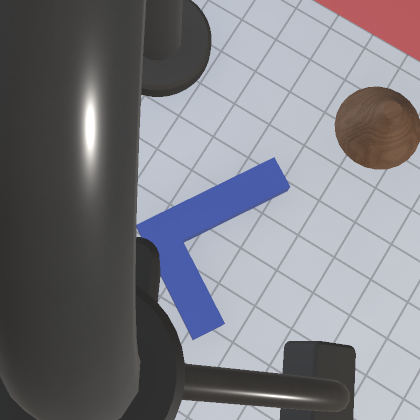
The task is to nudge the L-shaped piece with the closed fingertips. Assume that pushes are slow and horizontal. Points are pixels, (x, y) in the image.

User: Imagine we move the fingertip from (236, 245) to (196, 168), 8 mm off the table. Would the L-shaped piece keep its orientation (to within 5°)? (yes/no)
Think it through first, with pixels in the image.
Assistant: In the image, it goes mostly up.
The center of mass is at (203, 237).
The push's line passes right of the center of mass.
Pushing up, right of the center of mass, turns it counterclockwise.
Answer: no
